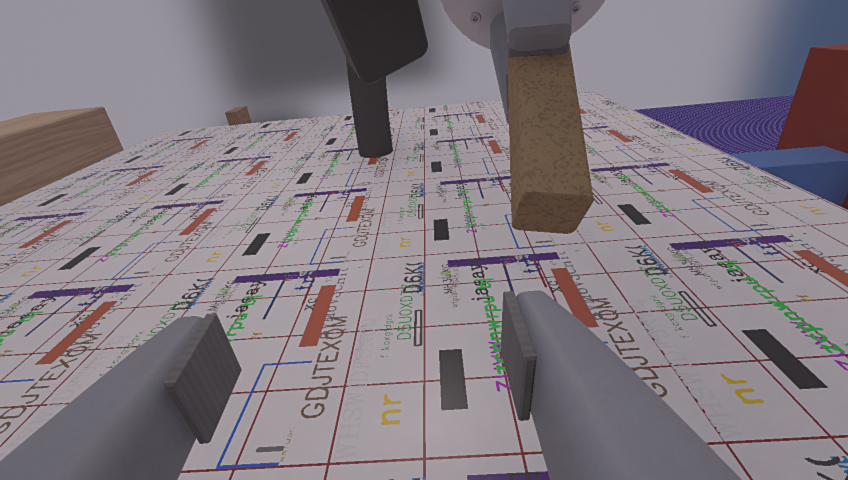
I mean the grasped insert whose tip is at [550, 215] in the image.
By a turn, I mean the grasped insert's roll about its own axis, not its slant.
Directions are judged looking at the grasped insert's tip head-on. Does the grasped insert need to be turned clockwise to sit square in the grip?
no
